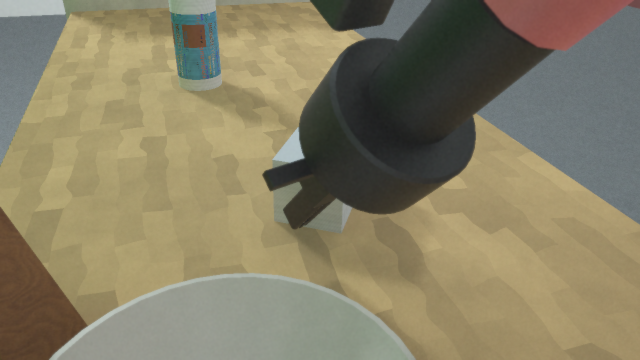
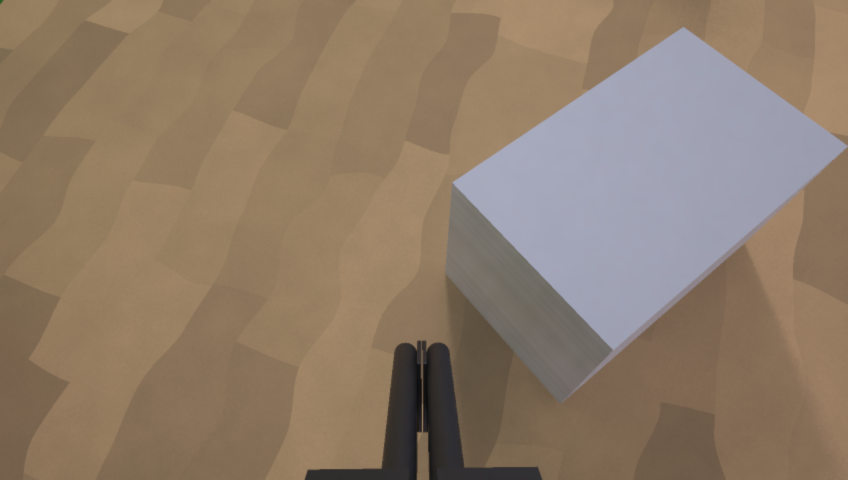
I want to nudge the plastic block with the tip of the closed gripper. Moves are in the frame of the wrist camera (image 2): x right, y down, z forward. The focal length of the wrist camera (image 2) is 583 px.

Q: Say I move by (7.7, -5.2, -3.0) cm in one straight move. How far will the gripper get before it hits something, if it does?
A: About 3.0 cm
